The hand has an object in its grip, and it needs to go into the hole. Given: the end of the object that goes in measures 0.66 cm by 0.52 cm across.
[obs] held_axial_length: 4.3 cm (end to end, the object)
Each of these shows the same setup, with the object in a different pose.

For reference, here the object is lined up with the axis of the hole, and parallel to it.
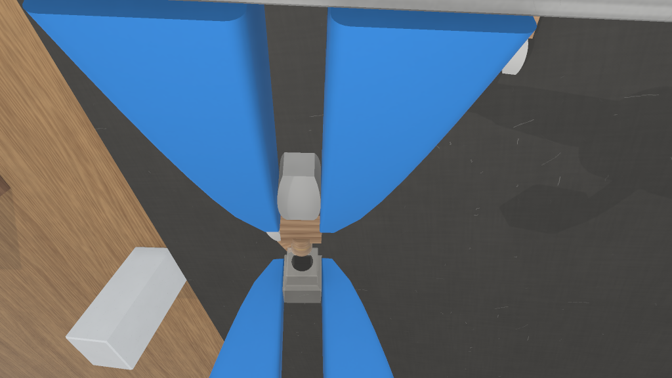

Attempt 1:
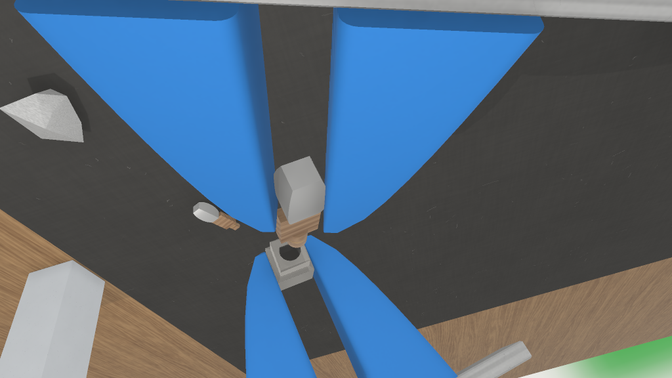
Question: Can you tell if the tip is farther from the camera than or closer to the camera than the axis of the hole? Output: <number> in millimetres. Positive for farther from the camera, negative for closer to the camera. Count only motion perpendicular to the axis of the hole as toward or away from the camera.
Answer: 1.3

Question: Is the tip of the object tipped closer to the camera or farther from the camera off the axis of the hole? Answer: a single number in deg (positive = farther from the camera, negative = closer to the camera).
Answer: 0

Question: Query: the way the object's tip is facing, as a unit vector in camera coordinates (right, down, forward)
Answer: [-0.11, 0.45, 0.89]

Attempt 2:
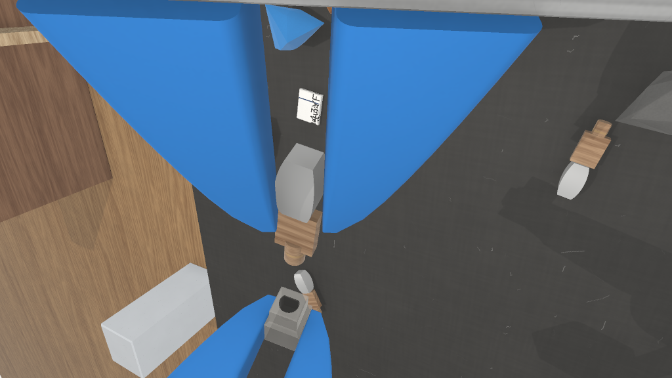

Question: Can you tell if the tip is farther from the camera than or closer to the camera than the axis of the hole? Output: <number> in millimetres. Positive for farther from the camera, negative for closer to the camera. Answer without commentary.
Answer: 2.5

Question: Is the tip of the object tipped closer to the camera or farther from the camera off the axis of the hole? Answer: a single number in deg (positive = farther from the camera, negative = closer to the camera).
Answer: 0

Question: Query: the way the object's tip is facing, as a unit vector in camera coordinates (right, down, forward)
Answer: [-0.13, 0.67, 0.73]

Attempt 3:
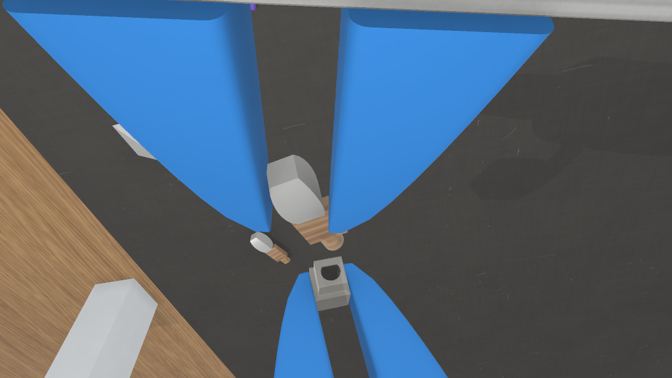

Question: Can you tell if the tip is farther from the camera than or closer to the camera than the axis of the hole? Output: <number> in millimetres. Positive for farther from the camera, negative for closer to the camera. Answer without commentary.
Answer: 0.0

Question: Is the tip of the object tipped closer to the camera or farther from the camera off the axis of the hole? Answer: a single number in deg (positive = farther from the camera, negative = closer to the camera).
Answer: 6

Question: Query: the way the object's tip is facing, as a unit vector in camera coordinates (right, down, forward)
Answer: [0.28, 0.48, 0.83]

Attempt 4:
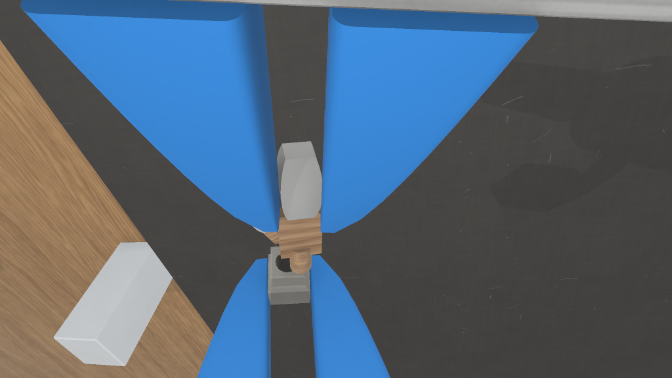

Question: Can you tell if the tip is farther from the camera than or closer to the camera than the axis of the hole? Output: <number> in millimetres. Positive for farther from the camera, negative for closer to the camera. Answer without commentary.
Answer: -2.3

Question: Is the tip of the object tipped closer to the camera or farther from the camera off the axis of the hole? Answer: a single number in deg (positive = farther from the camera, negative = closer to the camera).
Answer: -18

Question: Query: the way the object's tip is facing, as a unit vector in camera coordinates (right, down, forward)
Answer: [-0.04, 0.77, 0.64]

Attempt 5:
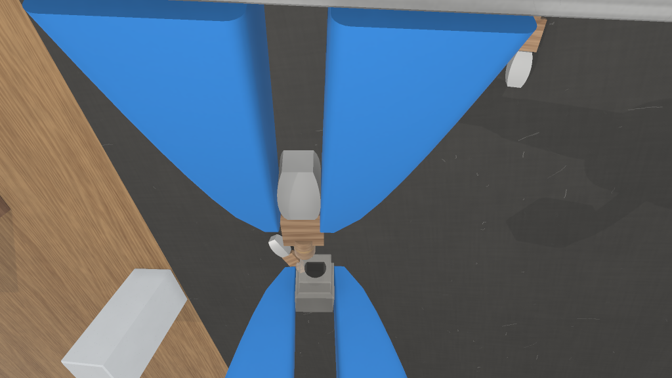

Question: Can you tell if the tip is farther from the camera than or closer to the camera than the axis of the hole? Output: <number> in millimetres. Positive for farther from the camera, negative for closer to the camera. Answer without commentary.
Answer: 0.8

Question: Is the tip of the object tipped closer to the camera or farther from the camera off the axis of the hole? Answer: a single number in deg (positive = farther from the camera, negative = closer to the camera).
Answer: 0

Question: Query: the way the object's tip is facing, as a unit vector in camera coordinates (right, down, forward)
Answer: [-0.02, 0.61, 0.80]

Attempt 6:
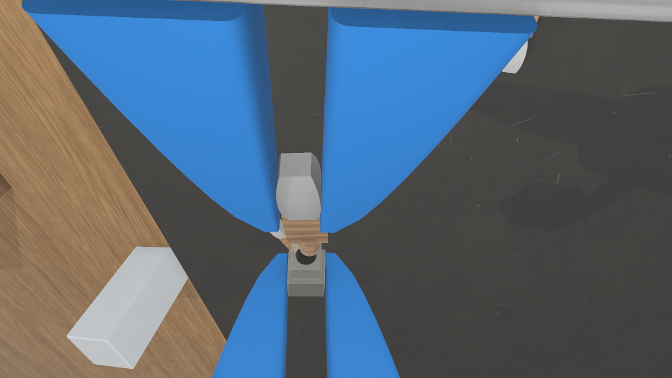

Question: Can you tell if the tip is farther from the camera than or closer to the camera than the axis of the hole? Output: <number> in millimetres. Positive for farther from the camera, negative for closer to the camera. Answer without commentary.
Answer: -3.0

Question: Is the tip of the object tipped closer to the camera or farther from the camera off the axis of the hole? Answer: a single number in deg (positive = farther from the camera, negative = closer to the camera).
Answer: 0

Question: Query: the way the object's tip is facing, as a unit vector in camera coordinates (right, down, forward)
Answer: [0.02, 0.56, 0.83]

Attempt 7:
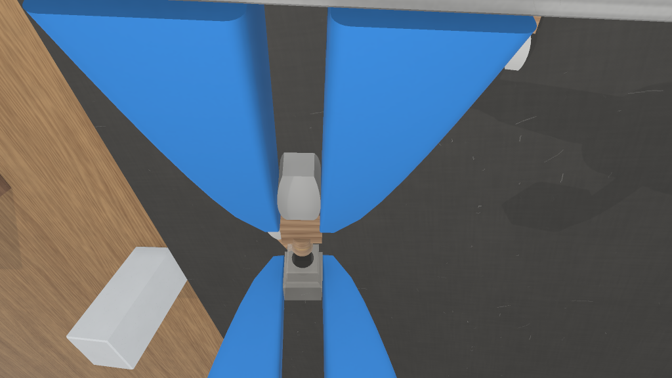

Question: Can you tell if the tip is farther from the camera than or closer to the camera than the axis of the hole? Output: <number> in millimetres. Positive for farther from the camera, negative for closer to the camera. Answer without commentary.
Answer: 0.0

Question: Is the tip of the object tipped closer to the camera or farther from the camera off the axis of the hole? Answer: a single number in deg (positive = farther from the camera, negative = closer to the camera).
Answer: 0

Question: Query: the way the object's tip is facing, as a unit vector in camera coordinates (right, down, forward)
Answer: [-0.05, 0.56, 0.83]
